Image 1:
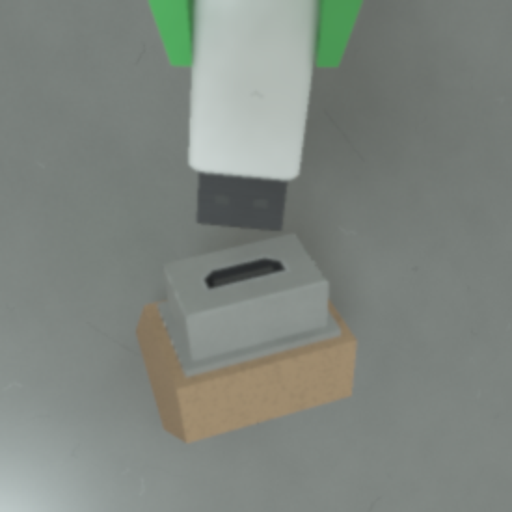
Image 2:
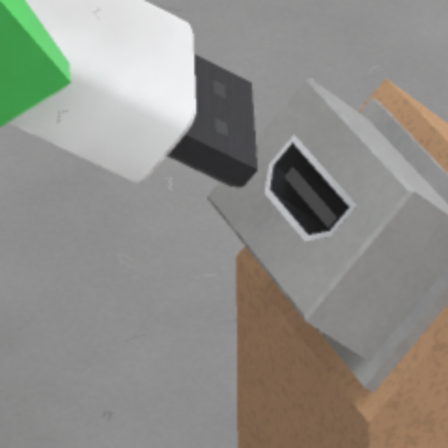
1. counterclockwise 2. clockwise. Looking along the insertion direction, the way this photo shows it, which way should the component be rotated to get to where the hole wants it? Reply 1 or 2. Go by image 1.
1

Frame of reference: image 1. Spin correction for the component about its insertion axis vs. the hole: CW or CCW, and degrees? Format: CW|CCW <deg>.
CCW 20

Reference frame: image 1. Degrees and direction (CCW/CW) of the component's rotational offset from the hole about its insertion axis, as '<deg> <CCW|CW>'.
20 CW

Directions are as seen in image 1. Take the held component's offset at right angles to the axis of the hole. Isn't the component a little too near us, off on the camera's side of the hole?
Yes

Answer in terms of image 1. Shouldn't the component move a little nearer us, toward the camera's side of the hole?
No

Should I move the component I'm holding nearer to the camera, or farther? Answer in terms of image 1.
I should move it farther.

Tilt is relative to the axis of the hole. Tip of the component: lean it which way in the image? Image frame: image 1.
Right

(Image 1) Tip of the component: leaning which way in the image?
Left

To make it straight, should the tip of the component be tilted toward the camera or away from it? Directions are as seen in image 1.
The tip should be tilted 12° away from the camera.
